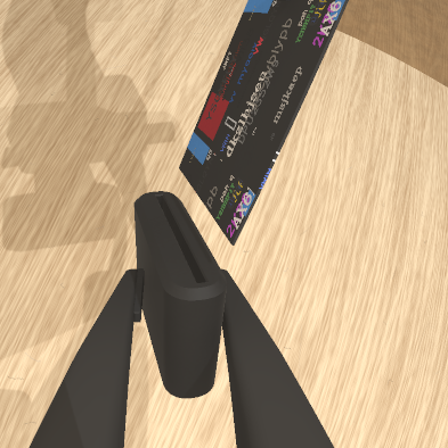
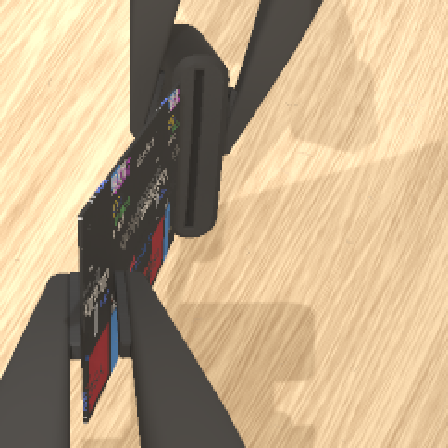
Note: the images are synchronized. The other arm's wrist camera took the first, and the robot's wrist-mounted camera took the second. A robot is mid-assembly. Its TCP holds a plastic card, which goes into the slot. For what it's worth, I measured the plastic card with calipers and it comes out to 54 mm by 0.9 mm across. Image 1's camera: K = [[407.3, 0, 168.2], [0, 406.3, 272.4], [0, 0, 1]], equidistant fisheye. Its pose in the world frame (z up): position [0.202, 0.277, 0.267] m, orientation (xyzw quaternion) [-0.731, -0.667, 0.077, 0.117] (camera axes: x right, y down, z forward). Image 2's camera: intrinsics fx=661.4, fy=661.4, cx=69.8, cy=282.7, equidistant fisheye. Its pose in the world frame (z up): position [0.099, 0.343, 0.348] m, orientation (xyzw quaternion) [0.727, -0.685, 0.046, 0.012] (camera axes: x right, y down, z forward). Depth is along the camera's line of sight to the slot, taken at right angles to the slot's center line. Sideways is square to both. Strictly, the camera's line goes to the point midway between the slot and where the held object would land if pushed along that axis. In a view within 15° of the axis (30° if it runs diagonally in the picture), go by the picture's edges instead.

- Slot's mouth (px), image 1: (176, 230)
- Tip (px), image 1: (201, 200)
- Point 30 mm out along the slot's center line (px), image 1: (178, 141)
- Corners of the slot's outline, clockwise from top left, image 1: (155, 195), (162, 194), (206, 280), (197, 282)
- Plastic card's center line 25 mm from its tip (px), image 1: (233, 127)
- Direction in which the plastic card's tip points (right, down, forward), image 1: [-0.35, 0.80, 0.49]
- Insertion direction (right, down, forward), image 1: [0.00, 0.81, 0.59]
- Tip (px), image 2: (176, 164)
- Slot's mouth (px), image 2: (194, 153)
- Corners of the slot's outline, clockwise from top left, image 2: (195, 70), (203, 71), (192, 227), (185, 227)
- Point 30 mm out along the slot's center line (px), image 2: (211, 195)
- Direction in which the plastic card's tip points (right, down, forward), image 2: [0.35, -0.54, 0.76]
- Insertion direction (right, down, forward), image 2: [0.00, -0.58, 0.82]
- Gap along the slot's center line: 10 mm
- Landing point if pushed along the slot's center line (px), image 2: (171, 151)
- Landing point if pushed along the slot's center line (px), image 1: (200, 229)
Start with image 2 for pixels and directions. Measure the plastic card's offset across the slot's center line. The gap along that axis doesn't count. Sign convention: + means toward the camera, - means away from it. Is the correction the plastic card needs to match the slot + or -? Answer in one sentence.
The correction is -.
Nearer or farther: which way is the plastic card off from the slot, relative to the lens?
Nearer
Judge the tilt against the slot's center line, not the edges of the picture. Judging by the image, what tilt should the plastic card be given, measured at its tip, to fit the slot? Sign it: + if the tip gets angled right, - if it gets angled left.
-19°
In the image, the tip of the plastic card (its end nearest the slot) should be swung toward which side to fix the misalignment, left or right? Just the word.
left
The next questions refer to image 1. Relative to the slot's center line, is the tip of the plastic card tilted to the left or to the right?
Left
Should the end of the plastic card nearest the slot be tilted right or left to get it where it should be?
right
